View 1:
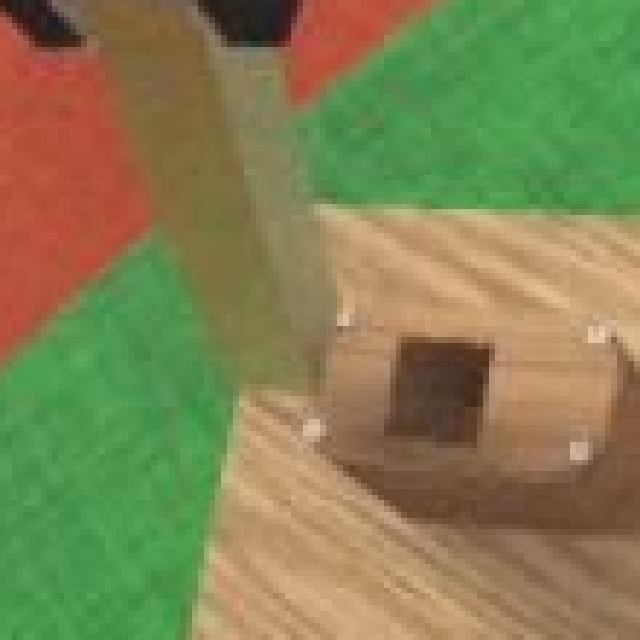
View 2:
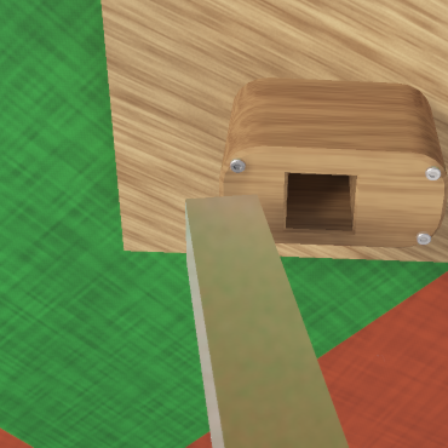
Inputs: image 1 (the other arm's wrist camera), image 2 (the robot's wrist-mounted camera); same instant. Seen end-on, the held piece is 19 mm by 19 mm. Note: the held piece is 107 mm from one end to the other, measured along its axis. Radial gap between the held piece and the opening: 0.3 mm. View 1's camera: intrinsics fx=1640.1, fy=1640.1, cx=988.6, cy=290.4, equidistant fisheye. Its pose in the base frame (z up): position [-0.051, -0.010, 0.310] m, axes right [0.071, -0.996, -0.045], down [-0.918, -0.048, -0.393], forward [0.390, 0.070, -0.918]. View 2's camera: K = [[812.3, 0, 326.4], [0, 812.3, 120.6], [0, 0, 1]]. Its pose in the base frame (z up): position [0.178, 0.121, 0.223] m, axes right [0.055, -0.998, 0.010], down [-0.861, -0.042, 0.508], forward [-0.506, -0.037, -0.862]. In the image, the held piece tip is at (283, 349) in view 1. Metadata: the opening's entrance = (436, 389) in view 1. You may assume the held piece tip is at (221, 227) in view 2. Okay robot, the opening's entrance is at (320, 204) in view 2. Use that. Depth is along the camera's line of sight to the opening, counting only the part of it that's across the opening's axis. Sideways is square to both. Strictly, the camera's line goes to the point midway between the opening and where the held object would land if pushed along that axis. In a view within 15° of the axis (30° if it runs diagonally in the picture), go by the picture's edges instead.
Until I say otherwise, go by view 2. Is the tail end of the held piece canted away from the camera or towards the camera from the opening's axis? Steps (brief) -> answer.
Tip at (221, 227)
50 mm back along its center line: (246, 332)
If it were straight, that would be at (198, 371)
The difference has a component of 35.0 px towards the camera
At about 3.34 px/mm, that's 35.0 / 3.34 = 10.5 mm
Its tail end leans asin(10.5 / 50) = 12° that way, so its tip points away from the camera
Answer: towards
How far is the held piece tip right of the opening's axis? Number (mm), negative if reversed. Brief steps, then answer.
Tip at (221, 227), opening at (320, 204)
Gap along the axis ≈ 13.9 mm
Pushed straight in, it lands at (226, 197)
Its miss has a component of 94.4 px left
Scale that way ≈ 3.52 px/mm
Offset = 94.4 / 3.52 = 26.8 mm
Answer: -26.8
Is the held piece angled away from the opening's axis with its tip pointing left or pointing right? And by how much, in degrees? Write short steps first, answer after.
Tip at (221, 227)
50 mm back along its center line: (246, 332)
If it were straight, that would be at (198, 371)
The difference has a component of 46.1 px right
At about 4.69 px/mm, that's 46.1 / 4.69 = 9.8 mm
Its tail end leans asin(9.8 / 50) = 11° that way, so its tip points left
Answer: left, 11°
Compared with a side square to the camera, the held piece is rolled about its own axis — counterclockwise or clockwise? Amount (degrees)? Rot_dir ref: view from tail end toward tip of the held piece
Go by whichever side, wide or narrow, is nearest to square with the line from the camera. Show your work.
Across its tip, its midline runs from (188, 230) to (254, 225)
Square to the camera, that would run from (189, 236) to (253, 219)
So it's rolled about 11° clockwise
Answer: clockwise, 11°
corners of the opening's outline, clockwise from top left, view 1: (400, 338), (493, 344), (475, 442), (380, 434)
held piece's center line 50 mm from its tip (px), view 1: (230, 186)
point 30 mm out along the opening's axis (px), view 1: (377, 330)
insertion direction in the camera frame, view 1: [0.05, 0.39, 0.92]
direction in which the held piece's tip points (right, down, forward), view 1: [-0.18, 0.55, 0.82]
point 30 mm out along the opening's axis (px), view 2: (321, 274)
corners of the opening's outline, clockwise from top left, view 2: (287, 174), (357, 177), (352, 232), (285, 230)
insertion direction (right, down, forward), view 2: [-0.01, -0.51, 0.86]
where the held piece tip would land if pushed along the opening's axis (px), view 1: (313, 375)
